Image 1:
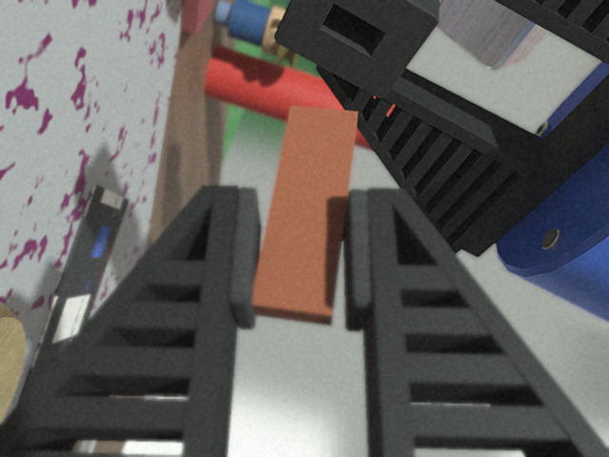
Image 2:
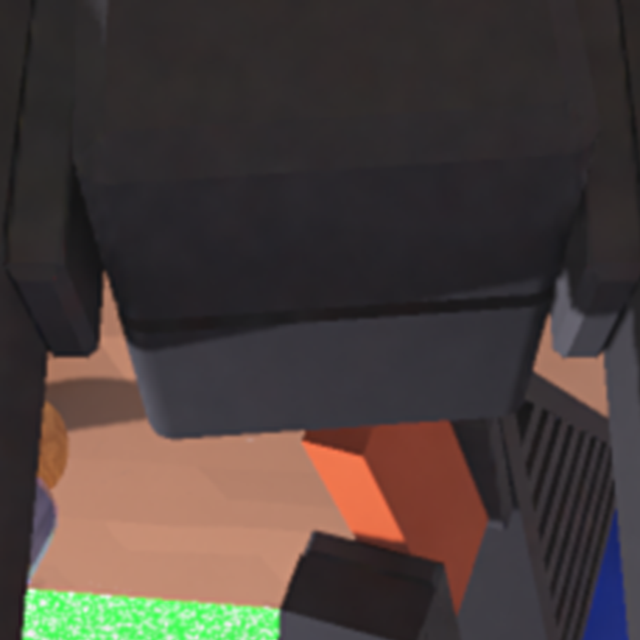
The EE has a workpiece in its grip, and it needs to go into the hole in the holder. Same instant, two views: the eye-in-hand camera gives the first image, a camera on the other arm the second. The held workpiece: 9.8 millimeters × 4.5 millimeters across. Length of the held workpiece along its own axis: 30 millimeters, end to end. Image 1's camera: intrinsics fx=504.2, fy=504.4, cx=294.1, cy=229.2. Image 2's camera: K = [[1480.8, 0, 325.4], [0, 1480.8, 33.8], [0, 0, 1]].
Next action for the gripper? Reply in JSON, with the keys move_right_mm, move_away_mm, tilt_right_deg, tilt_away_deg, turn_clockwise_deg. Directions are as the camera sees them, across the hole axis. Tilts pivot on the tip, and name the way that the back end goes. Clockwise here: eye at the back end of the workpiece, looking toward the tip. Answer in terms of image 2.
{"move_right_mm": -2.2, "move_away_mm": -0.3, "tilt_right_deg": -14, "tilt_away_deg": 8, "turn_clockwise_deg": 25}
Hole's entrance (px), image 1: [352, 30]
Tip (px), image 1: [324, 118]
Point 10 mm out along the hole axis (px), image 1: [344, 58]
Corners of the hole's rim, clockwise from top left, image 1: [333, 3], [384, 33], [370, 56], [320, 28]
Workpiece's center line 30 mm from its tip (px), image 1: [292, 312]
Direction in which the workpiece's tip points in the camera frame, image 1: [0.15, -0.88, 0.44]
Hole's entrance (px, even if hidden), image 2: [322, 214]
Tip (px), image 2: [357, 383]
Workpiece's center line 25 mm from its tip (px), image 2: [431, 539]
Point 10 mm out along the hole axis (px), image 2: [324, 294]
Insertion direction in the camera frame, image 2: [-0.01, -0.58, -0.82]
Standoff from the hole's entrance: 24.5 mm
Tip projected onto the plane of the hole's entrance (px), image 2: [362, 210]
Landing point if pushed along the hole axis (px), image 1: [346, 40]
